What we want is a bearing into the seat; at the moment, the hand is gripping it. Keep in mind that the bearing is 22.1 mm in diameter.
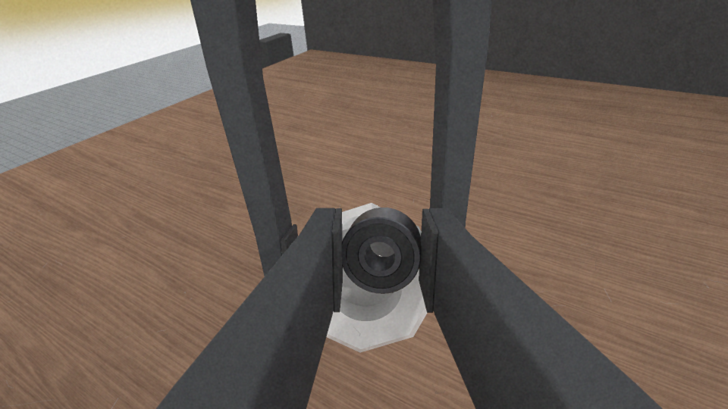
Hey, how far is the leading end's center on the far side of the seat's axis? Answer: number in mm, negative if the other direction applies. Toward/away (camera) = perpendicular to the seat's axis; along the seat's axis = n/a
-15
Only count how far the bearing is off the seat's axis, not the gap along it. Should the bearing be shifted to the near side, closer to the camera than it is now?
No
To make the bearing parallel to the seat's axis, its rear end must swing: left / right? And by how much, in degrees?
9° right
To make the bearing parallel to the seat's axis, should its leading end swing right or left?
left
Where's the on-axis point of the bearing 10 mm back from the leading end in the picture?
[380, 255]
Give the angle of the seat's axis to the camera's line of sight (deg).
22
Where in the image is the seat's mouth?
[366, 287]
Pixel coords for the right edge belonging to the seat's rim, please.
[402, 284]
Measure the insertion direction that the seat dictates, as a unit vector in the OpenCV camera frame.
[-0.01, -0.19, 0.98]
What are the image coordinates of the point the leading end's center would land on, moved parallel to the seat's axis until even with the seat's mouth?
[383, 240]
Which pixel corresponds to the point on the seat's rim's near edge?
[362, 253]
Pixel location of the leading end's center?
[384, 243]
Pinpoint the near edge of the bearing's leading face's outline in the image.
[381, 207]
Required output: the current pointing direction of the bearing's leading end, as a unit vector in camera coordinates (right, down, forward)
[0.15, -0.23, 0.96]
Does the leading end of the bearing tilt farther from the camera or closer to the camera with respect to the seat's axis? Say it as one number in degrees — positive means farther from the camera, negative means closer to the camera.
-2
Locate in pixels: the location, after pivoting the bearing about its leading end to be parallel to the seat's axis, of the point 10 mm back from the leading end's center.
[385, 253]
